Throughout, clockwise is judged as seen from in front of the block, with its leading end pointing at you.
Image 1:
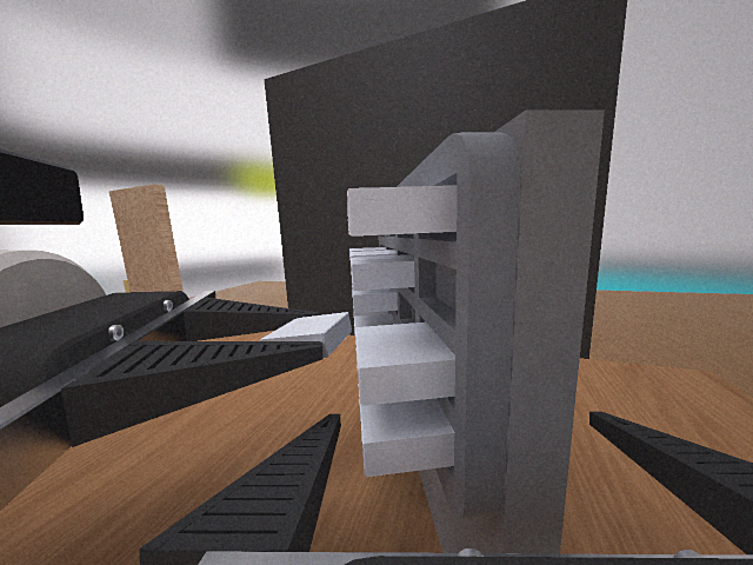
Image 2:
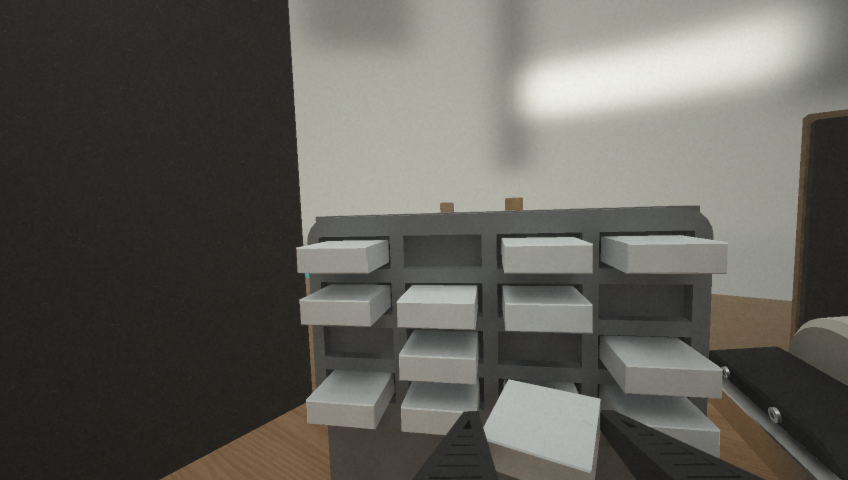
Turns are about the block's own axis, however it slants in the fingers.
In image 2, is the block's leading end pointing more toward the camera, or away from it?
away
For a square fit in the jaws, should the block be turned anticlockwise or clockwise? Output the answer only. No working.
anticlockwise
